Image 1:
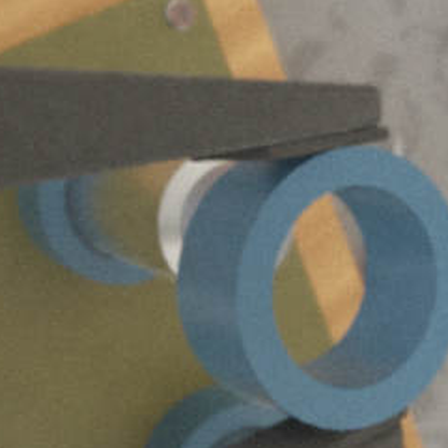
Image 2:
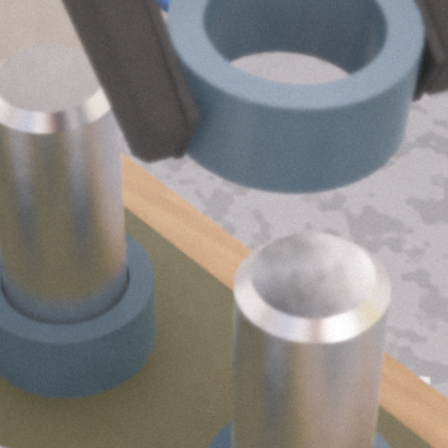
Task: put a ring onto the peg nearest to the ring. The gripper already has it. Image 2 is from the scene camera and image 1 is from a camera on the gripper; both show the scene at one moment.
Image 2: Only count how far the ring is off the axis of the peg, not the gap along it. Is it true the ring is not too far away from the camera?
No
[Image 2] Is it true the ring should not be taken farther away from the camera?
Yes
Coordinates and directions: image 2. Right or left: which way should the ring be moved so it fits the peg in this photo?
right
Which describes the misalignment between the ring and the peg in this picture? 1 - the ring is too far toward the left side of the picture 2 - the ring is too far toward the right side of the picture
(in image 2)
1
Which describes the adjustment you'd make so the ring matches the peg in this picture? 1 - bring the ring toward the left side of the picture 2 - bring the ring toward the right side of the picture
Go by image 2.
2
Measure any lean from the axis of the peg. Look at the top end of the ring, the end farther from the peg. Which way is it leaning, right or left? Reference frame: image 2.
Right
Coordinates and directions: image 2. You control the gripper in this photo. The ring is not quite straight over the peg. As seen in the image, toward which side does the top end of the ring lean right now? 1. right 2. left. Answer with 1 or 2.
1
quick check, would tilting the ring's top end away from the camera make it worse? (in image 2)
no
